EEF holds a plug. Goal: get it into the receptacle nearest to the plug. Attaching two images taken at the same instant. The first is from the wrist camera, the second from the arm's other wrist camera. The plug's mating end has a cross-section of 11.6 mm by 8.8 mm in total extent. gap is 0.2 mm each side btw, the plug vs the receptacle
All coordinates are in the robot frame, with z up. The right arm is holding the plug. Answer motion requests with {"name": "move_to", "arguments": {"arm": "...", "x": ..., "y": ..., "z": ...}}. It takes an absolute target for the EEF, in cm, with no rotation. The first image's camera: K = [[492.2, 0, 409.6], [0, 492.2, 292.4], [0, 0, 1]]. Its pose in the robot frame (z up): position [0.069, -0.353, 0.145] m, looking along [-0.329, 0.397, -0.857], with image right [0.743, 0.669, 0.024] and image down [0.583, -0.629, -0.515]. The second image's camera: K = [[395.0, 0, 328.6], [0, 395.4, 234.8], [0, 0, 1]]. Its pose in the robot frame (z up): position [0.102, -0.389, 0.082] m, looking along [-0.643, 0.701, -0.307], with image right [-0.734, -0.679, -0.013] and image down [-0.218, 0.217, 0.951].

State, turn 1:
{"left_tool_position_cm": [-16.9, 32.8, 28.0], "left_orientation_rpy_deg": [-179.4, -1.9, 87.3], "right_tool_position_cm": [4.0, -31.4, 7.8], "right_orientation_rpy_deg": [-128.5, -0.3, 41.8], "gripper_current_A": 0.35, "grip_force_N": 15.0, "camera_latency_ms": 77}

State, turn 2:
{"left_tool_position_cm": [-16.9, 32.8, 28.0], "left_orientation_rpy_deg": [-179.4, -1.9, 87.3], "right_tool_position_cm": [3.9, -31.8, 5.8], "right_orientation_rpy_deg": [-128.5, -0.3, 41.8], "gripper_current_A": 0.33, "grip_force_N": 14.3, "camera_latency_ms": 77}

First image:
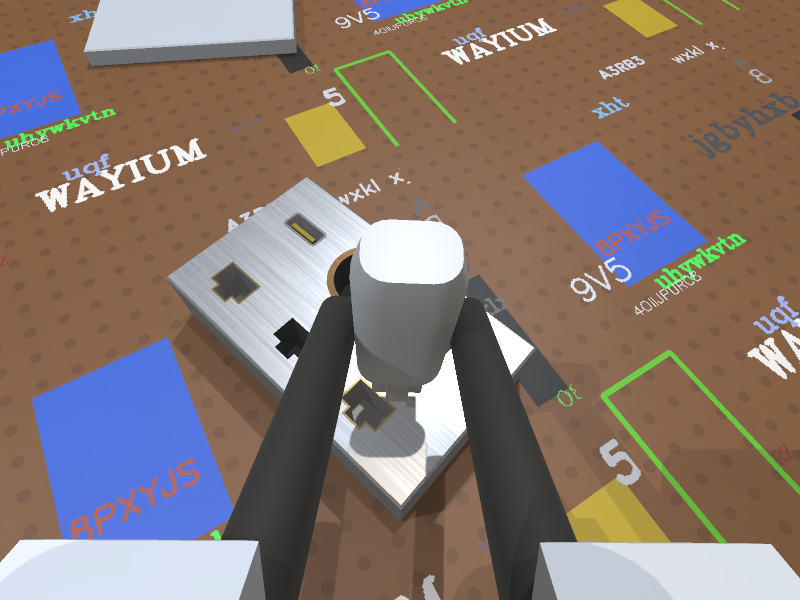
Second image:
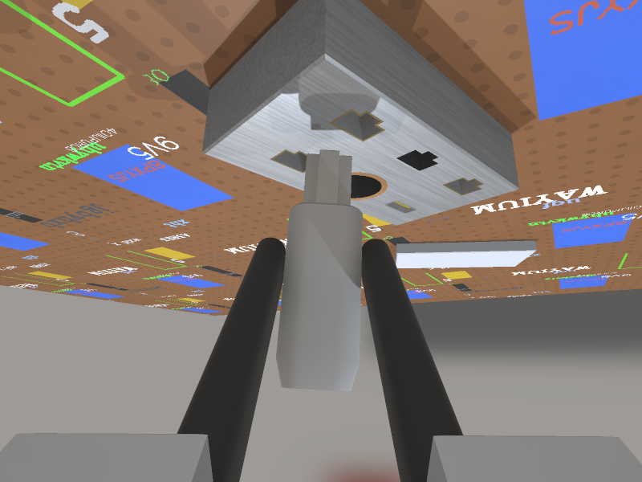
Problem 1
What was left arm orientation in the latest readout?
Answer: [-179.4, -1.9, 87.3]
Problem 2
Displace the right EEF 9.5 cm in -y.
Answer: {"name": "move_to", "arguments": {"arm": "right", "x": 3.9, "y": -41.3, "z": 5.8}}
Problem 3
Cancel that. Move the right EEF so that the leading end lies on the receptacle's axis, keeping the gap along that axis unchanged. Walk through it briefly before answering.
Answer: Now at [3.9, -31.8, 5.8]
Move by [-0.3, -0.7, 0.0]
x: 3.9 - 0.3 = 3.6
y: -31.8 - 0.7 = -32.5
z: 5.8 + 0.0 = 5.8
=> {"name": "move_to", "arguments": {"arm": "right", "x": 3.6, "y": -32.5, "z": 5.8}}
